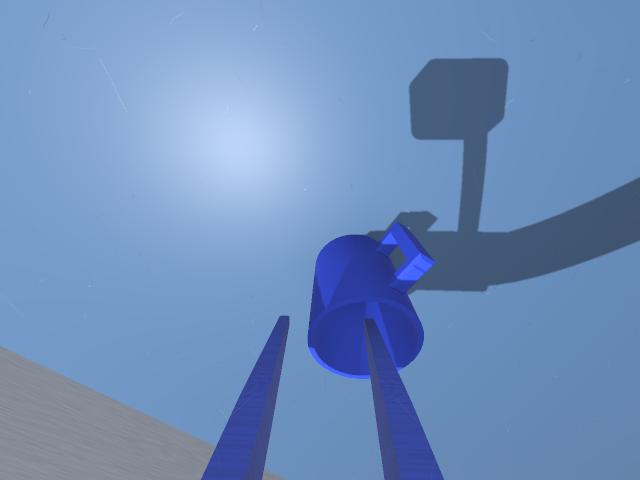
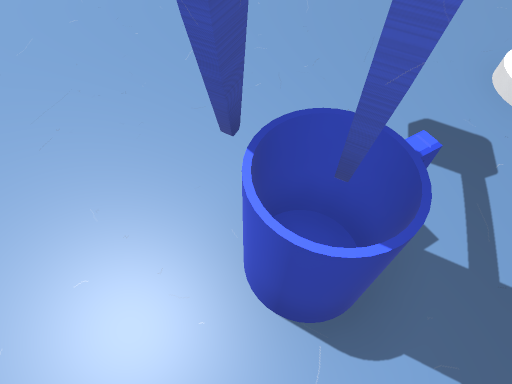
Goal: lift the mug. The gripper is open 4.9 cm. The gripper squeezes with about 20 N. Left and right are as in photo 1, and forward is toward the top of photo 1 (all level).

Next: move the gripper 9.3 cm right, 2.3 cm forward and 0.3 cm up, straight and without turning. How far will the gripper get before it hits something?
About 1.5 cm

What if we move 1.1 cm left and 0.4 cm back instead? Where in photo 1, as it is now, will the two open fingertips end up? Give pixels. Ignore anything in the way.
[274, 322] and [347, 324]

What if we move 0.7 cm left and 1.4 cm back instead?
[280, 333] and [351, 335]

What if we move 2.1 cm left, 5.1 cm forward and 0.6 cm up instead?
[244, 256] and [334, 258]

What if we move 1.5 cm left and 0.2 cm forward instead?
[266, 315] and [341, 317]

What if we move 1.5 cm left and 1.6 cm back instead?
[268, 334] and [339, 337]

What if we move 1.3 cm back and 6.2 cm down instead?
[301, 279] and [353, 280]

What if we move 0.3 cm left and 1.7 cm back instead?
[286, 337] and [357, 339]
